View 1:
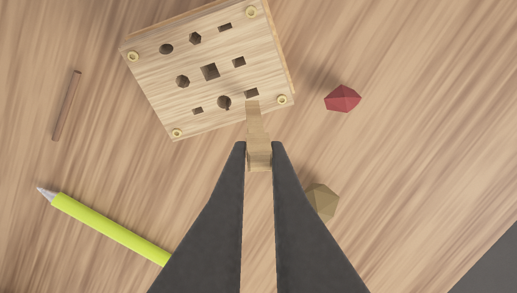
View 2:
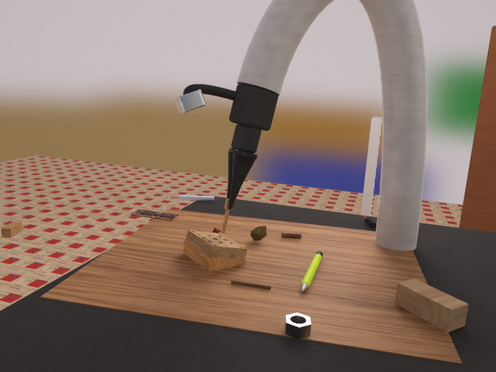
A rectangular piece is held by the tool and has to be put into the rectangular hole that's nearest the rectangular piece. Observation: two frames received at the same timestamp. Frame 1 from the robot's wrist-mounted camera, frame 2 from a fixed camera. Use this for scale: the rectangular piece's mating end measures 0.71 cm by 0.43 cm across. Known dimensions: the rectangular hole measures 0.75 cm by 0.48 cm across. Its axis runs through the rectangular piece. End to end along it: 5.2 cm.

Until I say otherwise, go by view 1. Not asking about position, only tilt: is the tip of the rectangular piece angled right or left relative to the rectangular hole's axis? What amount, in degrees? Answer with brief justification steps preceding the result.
Tip at (251, 103)
50 mm back along its center line: (259, 160)
If it were straight, that would be at (249, 160)
The difference has a component of 9.8 px right
At about 2.45 px/mm, that's 9.8 / 2.45 = 4.0 mm
Its tail end leans asin(4.0 / 50) = 5° that way, so its tip points left
Answer: left, 5 degrees
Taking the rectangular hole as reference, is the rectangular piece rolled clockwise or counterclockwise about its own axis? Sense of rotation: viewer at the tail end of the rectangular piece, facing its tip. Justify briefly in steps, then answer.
Across its tip, its midline runs from (245, 104) to (258, 103)
Matched to the rectangular hole, that would run from (245, 106) to (258, 101)
So it's rolled about 20° clockwise
Answer: clockwise
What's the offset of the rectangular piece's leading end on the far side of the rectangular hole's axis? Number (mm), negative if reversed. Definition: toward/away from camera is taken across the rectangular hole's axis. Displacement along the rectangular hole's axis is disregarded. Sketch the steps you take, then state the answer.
View 1: tip at (251, 103), rectangular hole at (251, 93)
View 2: tip at (222, 232), rectangular hole at (219, 236)
Let g be the gap along the axis, d the offset away from view 1's camera, and s the offset to the right in view 1
s ≈ 0.4 mm
In view 1 it looks 5.6 mm out along the axis: 0.43 g + 0.9 d = 5.6
In view 2 it looks 6.8 mm out along the axis: 0.98 g + 0.05 d + 0.2 s = 6.8
Solving: g = 6.7 mm, d = 3.0 mm
Answer: 3.0
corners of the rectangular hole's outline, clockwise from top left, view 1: (243, 91), (256, 87), (259, 94), (246, 99)
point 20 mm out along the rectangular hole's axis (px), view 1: (250, 111)
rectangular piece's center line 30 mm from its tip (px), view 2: (227, 213)
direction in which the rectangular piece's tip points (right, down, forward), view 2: [-0.22, 0.97, 0.01]
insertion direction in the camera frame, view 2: [-0.24, 0.97, 0.09]
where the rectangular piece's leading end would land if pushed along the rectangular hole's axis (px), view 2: (221, 236)
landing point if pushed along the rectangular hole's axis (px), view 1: (252, 98)
